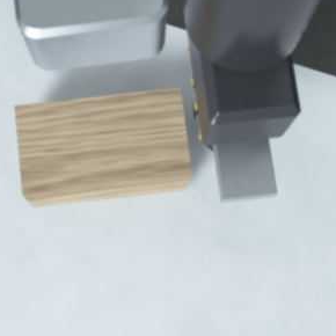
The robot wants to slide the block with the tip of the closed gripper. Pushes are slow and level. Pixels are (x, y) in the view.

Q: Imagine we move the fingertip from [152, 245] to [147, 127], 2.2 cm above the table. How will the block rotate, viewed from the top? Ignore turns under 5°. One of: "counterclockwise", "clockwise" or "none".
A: counterclockwise
